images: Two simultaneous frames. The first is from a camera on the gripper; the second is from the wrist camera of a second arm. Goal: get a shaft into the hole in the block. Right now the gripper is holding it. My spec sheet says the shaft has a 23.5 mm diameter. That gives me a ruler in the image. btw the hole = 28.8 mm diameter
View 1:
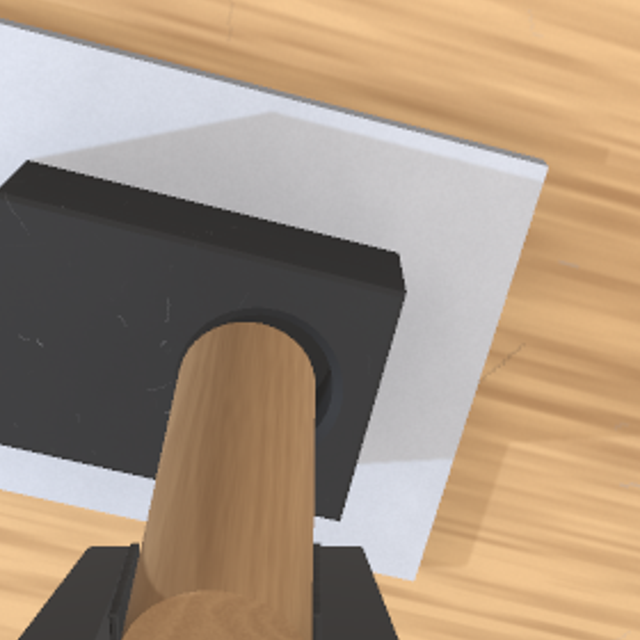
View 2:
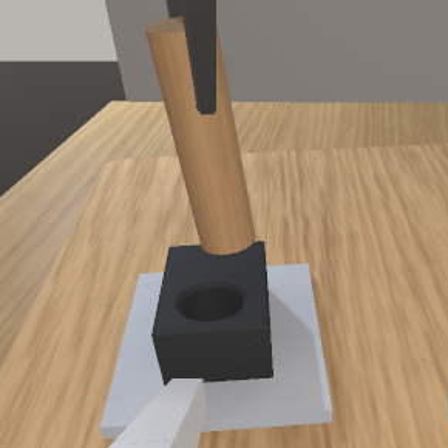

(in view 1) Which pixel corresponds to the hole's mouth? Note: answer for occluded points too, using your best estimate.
[258, 389]

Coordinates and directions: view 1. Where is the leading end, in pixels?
[246, 385]

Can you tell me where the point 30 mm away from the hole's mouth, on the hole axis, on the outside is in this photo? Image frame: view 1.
[251, 451]

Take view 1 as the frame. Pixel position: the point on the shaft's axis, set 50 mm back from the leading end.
[229, 542]

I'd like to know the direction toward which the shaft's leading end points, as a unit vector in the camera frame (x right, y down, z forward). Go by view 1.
[0.00, -0.51, 0.86]

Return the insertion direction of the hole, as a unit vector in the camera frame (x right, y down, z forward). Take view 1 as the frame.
[0.00, -0.44, 0.90]

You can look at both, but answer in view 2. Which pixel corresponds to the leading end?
[228, 240]

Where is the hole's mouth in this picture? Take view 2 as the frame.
[211, 300]

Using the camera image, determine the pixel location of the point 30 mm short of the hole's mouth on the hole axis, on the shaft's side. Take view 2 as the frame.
[201, 239]

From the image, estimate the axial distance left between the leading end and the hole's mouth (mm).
27.1 mm

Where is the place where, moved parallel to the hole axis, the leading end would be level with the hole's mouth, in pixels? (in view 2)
[235, 295]

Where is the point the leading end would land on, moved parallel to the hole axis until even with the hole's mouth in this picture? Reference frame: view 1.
[254, 334]

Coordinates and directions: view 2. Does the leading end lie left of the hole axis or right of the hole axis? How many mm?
Right, 11.0 mm

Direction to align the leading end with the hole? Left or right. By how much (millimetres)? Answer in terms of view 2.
Left, 11.0 mm

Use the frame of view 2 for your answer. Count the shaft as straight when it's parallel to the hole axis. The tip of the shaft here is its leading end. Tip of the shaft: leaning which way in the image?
Right

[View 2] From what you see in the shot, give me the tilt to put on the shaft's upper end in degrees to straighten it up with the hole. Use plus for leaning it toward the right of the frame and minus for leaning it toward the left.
5°

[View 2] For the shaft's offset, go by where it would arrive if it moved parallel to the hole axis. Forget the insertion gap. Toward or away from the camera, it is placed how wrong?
Too far away from the camera
